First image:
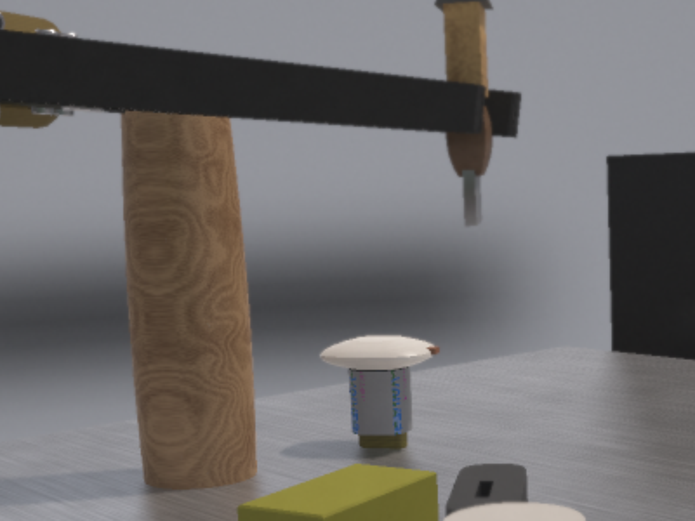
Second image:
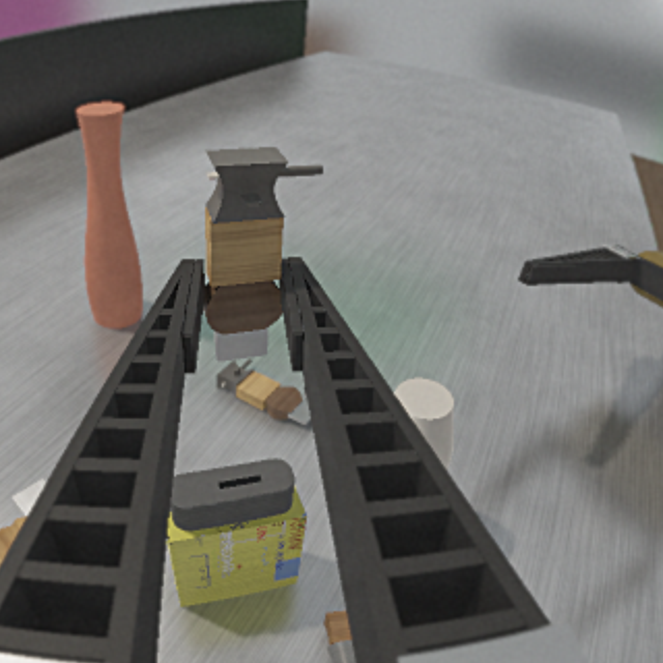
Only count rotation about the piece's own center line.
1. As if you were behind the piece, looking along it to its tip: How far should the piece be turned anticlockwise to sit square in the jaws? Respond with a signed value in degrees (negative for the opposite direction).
-13
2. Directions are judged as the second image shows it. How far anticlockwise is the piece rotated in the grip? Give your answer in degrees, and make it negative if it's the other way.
13
